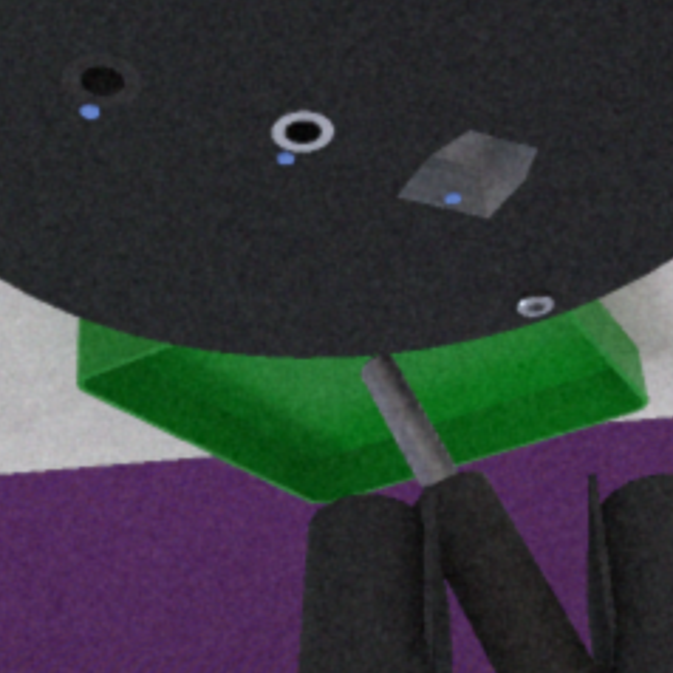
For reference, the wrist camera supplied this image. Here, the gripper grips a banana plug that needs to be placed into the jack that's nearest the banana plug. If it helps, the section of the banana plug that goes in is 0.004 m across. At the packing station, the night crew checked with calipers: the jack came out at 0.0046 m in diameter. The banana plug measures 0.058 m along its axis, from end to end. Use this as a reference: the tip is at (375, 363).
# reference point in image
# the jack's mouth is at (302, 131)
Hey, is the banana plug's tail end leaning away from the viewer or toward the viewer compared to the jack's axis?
Toward
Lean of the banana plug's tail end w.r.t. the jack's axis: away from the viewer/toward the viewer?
Toward
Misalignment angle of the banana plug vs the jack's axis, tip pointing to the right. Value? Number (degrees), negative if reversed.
-19
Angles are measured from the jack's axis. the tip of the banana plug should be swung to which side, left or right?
right
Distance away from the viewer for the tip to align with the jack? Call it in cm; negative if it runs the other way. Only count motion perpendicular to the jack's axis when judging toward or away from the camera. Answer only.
0.13
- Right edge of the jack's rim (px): (322, 130)
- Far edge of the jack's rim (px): (304, 143)
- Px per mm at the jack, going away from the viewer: 5.4
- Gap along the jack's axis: 3.24 cm
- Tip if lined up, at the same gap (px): (323, 374)
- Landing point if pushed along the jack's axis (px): (350, 120)
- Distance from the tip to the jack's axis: 0.58 cm
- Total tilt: 21°
